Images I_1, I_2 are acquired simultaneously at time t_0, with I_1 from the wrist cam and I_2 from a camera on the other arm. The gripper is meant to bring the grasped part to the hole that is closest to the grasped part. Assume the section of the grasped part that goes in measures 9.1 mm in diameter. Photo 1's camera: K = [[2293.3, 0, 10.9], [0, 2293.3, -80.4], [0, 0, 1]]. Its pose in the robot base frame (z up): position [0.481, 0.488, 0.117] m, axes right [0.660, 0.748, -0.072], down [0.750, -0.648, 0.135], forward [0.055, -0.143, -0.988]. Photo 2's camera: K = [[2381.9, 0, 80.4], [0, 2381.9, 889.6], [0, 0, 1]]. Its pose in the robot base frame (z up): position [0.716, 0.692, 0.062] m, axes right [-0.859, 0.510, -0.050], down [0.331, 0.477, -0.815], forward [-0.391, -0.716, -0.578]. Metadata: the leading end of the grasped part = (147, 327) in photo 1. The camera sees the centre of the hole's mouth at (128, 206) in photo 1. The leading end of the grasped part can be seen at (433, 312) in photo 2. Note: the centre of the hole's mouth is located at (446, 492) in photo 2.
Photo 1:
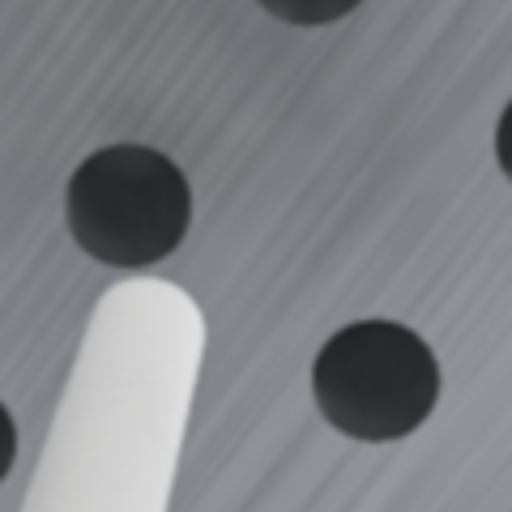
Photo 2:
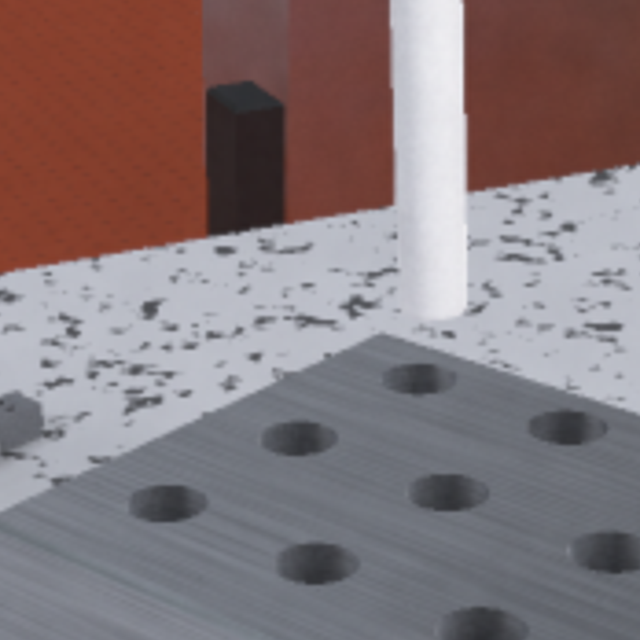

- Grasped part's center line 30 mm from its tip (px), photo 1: (99, 489)
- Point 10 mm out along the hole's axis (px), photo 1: (125, 235)
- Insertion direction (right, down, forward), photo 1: [0.07, -0.14, 0.99]
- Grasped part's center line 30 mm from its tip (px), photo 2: (428, 82)
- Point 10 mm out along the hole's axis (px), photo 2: (449, 427)
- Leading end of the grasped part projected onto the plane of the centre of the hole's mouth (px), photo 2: (426, 498)
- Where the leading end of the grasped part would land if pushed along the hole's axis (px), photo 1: (151, 234)

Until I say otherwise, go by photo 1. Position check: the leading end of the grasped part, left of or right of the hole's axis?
Right

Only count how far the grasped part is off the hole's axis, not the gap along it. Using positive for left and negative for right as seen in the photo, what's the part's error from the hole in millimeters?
-2.4 mm

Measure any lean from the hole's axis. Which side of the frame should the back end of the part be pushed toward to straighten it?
Right

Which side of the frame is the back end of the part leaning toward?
Left

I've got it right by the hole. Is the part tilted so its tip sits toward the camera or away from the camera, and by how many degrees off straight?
Tip toward the camera, 4°

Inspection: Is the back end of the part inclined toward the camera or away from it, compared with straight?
The back end is inclined 4° away from the camera.

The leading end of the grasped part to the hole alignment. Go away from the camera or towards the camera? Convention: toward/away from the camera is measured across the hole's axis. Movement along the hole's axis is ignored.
Towards

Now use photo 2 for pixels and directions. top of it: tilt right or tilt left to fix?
right

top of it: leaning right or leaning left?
left
